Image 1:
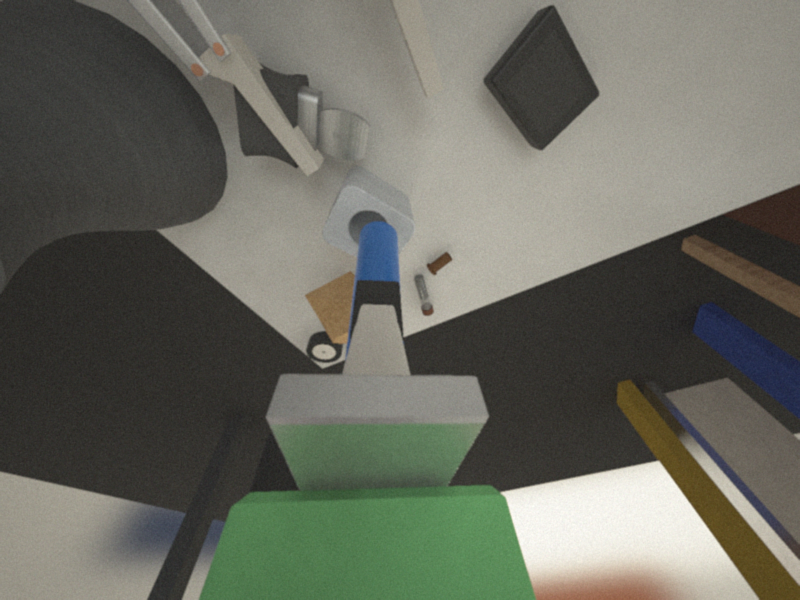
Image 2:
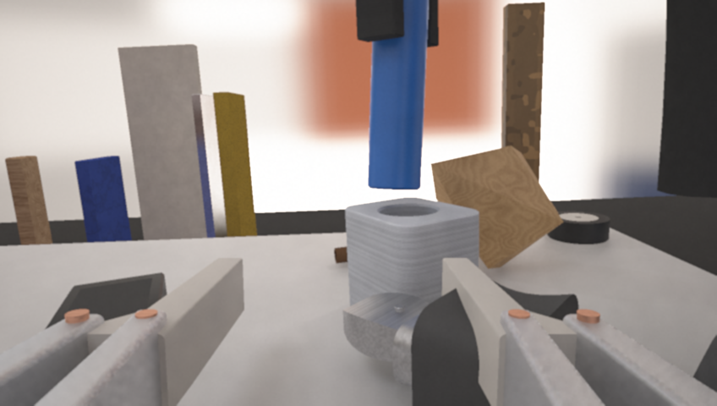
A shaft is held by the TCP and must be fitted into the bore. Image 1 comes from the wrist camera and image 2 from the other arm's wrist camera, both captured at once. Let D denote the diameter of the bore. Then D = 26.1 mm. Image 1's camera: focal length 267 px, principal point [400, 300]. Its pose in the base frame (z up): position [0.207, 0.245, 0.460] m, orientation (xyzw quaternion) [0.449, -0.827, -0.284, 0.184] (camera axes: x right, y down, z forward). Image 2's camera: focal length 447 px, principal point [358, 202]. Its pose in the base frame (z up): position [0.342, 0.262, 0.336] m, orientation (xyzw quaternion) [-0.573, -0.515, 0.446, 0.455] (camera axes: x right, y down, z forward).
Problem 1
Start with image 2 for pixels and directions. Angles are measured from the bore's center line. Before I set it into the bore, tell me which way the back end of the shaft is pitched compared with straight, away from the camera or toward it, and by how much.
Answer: Away from the camera by 7°
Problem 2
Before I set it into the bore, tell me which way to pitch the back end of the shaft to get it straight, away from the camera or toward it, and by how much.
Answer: Toward the camera by 7°
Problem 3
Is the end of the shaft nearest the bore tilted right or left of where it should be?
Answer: left
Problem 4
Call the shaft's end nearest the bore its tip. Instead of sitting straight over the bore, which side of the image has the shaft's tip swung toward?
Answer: Left
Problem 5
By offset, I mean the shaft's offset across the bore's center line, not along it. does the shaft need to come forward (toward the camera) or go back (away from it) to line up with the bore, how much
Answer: forward, 3.4 mm
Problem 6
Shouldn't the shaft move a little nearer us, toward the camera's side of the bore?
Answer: Yes
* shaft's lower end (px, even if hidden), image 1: [378, 237]
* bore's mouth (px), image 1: [368, 230]
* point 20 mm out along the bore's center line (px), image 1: [366, 244]
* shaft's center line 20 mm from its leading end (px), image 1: [378, 257]
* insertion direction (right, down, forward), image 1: [-0.05, -0.64, 0.77]
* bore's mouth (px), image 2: [408, 209]
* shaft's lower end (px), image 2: [393, 189]
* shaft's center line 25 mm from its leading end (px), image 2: [396, 133]
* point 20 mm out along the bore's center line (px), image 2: [407, 164]
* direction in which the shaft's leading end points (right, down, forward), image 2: [-0.03, 1.00, 0.07]
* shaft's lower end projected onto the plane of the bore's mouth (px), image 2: [394, 208]
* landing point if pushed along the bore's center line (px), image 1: [379, 231]
